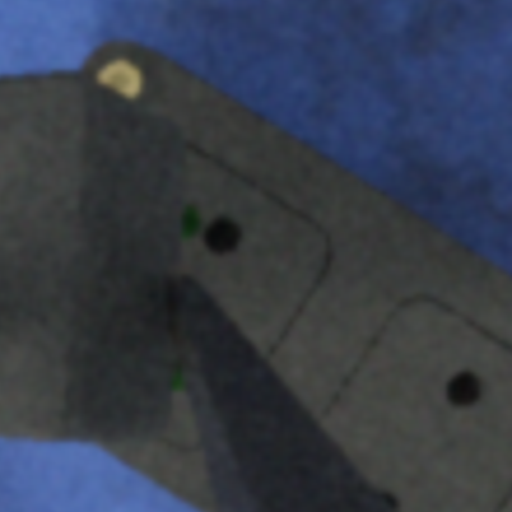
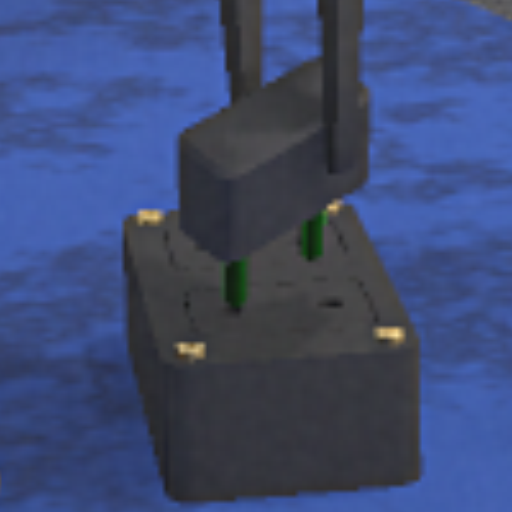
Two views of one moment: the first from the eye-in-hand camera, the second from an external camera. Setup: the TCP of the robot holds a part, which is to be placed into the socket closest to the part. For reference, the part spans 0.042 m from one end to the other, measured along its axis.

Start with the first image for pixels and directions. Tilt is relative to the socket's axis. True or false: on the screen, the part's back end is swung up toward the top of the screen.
True

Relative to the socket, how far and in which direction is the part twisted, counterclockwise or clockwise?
It's twisted 33° counterclockwise.

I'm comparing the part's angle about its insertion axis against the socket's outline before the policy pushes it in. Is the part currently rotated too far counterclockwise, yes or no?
Yes.

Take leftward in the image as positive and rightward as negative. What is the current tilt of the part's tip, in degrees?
-20°

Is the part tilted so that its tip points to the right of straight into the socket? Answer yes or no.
yes

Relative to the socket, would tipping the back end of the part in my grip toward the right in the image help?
Yes
